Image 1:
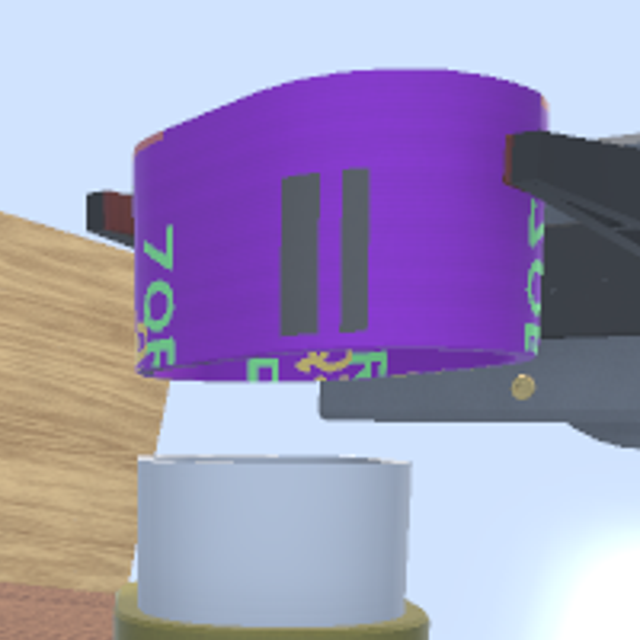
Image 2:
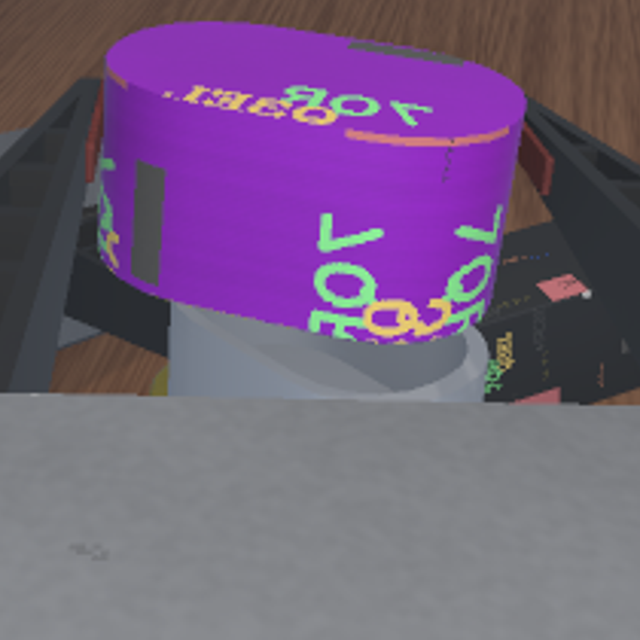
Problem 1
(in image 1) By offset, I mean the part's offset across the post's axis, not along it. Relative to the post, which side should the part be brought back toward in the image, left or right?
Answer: Left

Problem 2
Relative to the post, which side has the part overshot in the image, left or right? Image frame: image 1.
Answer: Right

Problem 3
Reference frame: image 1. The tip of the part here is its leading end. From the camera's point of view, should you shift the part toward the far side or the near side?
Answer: The near side

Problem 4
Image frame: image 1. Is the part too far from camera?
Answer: Yes

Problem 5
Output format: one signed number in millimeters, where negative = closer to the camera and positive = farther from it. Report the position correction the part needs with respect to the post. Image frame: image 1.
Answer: -1.2

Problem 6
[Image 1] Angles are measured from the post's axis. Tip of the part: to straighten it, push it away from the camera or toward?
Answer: Away

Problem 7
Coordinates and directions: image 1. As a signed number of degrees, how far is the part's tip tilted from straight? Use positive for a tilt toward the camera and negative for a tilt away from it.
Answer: +2°
